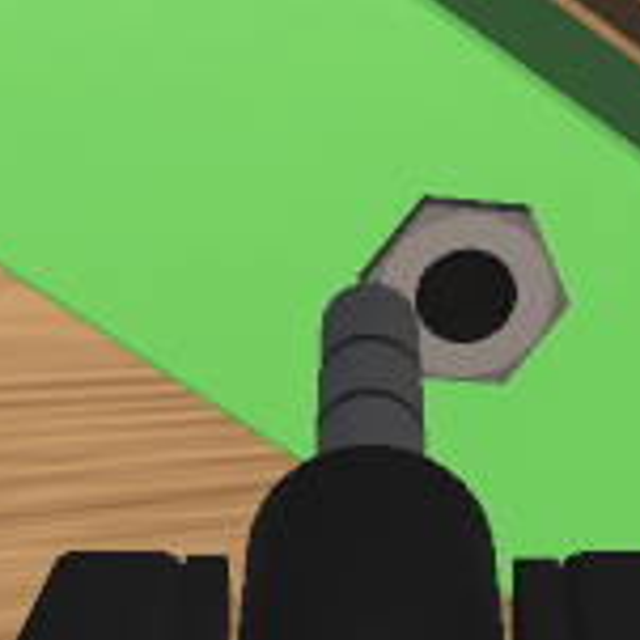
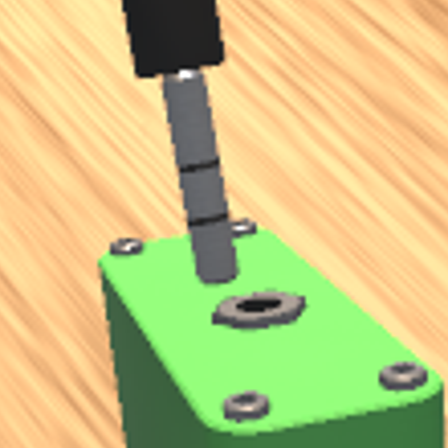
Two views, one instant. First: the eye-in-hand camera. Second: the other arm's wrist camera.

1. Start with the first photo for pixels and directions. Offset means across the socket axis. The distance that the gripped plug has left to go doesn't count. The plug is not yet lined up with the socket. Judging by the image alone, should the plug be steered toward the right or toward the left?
Toward the right

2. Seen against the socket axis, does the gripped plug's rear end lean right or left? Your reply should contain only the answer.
left

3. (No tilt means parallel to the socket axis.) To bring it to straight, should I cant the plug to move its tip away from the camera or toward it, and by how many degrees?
Tip toward the camera, 4°

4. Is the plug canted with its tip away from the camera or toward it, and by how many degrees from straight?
Tip away from the camera, 4°

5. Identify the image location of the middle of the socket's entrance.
(465, 296)

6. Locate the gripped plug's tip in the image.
(370, 322)

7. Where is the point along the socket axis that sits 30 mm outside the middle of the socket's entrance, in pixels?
(555, 533)

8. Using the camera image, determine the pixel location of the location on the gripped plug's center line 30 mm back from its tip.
(370, 558)

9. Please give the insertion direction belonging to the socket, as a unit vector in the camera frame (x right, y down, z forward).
[-0.10, -0.26, 0.96]

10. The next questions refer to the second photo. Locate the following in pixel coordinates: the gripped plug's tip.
(219, 282)

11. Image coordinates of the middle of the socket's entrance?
(258, 305)

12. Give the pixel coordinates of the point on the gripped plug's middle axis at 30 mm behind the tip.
(181, 70)

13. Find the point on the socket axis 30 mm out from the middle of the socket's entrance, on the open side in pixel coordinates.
(237, 92)

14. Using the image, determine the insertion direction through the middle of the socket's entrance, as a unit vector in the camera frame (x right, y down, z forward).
[0.10, 0.89, 0.44]

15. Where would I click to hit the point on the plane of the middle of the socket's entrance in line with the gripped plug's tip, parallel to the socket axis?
(221, 300)

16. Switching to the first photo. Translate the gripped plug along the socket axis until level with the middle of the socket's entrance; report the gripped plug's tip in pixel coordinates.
(365, 304)
